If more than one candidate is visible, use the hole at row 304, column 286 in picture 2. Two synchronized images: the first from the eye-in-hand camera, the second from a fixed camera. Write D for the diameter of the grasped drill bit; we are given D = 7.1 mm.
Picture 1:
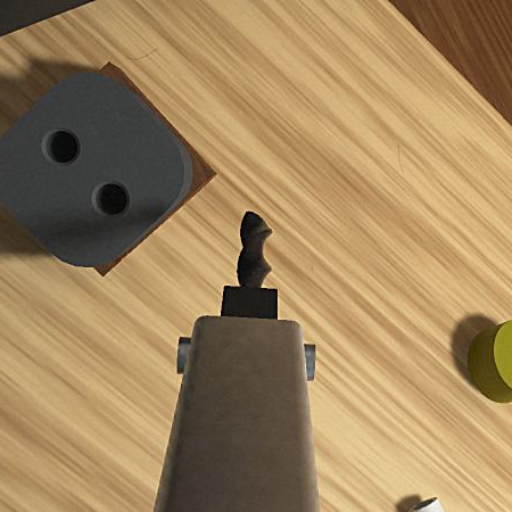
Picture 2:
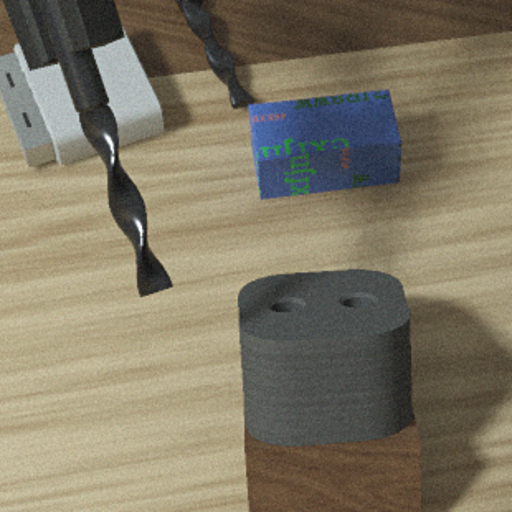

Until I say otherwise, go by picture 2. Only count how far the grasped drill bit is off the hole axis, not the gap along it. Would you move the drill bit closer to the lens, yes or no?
No

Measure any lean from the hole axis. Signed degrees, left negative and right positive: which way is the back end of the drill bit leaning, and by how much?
-14°

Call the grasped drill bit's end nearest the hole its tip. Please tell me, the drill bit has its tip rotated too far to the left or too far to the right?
Too far to the right.

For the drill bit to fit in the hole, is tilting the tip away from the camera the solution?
Yes

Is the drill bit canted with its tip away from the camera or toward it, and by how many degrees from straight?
Tip toward the camera, 16°

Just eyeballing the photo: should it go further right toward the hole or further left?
It should go further right.
